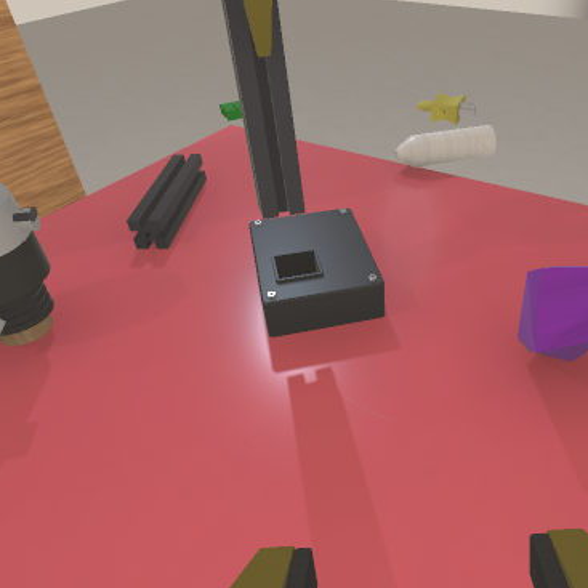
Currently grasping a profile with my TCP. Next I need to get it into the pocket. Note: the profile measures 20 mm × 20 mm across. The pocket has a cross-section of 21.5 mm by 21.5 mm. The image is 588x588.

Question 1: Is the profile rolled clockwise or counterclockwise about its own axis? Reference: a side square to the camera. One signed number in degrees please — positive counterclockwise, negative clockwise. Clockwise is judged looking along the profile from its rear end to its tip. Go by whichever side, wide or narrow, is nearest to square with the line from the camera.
6
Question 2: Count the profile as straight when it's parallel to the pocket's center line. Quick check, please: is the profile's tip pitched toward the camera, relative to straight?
Yes
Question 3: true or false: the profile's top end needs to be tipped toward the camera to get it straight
true
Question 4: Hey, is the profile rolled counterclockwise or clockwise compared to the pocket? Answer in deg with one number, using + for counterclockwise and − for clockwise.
3
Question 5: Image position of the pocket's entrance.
[296, 264]
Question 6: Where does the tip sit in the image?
[281, 209]
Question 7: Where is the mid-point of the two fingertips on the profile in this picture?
[257, 41]
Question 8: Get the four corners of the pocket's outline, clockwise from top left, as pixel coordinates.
[273, 256], [313, 250], [320, 272], [278, 278]
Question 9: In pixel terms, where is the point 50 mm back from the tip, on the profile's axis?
[263, 98]
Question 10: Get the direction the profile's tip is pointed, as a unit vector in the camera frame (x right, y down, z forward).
[0.05, 0.84, 0.55]
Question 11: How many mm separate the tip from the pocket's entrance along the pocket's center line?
31.9 mm
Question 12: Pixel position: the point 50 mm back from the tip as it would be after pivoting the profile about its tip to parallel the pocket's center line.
[264, 103]
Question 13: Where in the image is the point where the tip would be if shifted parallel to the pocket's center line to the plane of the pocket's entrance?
[289, 264]
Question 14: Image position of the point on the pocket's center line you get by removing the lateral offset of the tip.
[288, 209]
